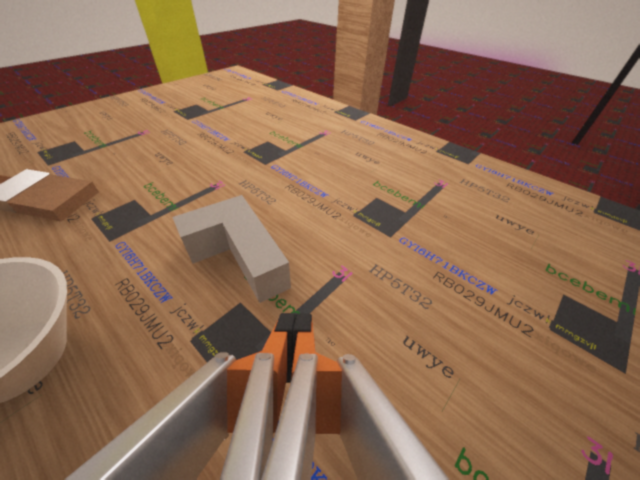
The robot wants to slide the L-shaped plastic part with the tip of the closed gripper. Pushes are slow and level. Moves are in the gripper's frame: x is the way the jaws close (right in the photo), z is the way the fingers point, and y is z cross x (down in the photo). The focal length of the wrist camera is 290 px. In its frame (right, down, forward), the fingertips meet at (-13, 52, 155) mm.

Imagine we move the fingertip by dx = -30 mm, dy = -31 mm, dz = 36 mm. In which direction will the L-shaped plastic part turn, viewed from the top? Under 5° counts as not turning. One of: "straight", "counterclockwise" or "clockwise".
straight

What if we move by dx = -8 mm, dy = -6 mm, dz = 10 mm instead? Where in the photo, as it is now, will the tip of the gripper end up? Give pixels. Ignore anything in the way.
(283, 318)

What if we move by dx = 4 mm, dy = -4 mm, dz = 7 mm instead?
(303, 325)

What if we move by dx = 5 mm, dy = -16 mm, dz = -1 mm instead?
(306, 309)

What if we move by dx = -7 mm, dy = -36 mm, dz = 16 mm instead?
(286, 265)
